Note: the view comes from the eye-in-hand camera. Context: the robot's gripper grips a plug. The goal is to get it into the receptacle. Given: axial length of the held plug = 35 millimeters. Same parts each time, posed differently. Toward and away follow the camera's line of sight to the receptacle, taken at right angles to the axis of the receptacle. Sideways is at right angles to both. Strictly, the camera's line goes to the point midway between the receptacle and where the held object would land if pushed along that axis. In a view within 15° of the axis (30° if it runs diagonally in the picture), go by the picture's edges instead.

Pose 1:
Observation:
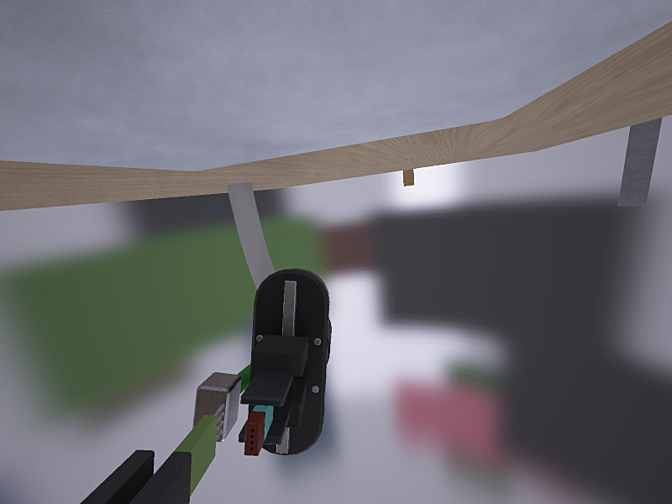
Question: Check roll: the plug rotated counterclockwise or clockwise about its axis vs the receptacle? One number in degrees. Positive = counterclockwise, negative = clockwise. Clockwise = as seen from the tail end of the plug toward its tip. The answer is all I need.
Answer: 1
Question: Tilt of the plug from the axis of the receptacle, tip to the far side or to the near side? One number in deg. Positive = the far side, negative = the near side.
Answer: 0
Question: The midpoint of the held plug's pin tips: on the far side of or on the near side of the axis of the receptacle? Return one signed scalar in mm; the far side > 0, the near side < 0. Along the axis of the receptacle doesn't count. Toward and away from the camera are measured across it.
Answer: -23.2

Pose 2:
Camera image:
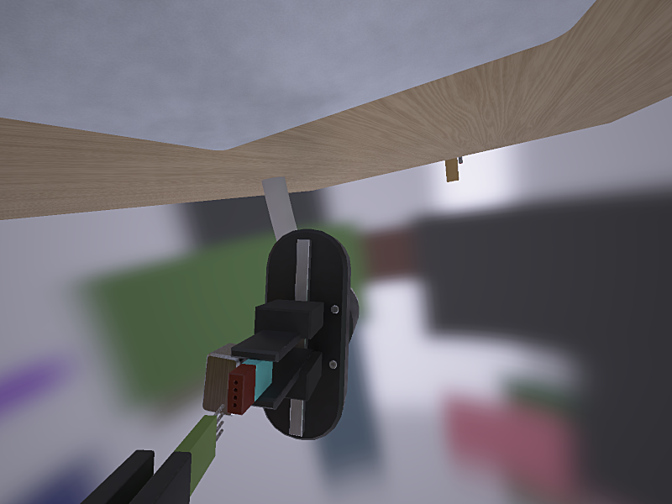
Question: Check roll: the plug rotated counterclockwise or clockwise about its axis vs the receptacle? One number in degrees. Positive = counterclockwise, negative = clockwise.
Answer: 0
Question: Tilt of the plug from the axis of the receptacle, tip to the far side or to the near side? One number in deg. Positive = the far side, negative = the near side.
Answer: 6

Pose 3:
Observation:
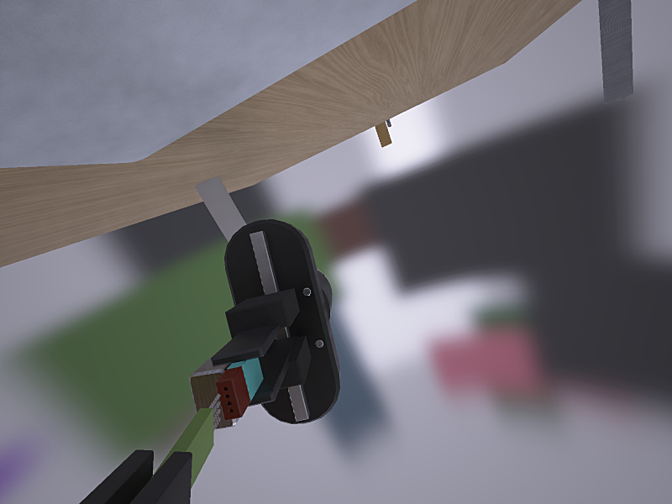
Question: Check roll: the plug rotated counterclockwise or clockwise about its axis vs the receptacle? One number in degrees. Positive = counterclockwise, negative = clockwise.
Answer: -15
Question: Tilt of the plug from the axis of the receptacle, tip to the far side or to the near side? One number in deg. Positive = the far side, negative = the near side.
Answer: -2
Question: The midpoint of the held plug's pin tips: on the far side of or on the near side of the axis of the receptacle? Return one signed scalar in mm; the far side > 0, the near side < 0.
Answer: -0.8

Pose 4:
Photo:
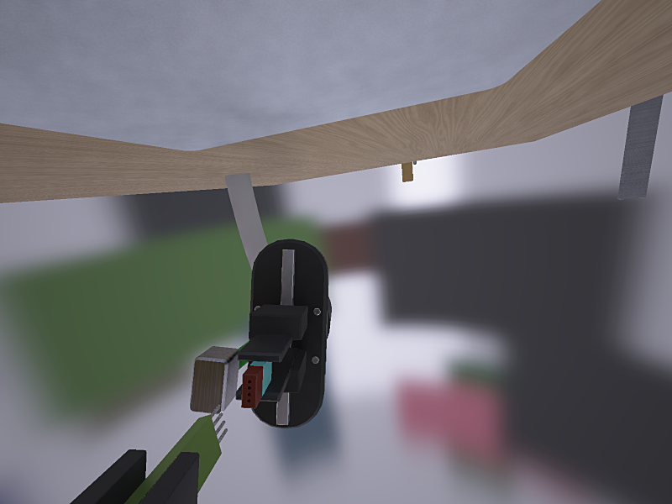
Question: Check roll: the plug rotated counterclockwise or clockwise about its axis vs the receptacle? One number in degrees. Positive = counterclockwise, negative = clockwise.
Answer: 19
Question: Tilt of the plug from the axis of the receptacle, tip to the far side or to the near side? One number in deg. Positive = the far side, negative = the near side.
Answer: 0
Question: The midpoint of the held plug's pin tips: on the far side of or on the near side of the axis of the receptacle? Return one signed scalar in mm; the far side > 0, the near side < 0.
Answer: -3.7

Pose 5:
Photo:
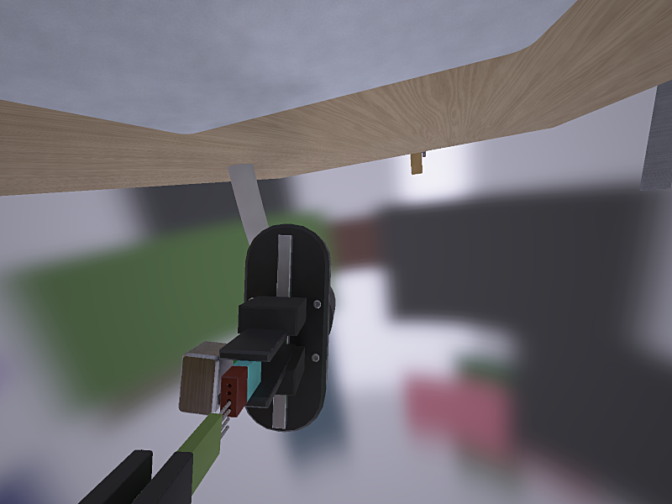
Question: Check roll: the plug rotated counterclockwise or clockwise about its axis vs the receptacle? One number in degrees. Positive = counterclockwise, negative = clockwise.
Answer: -3
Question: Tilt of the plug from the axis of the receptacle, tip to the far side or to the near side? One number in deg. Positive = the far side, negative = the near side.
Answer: -2
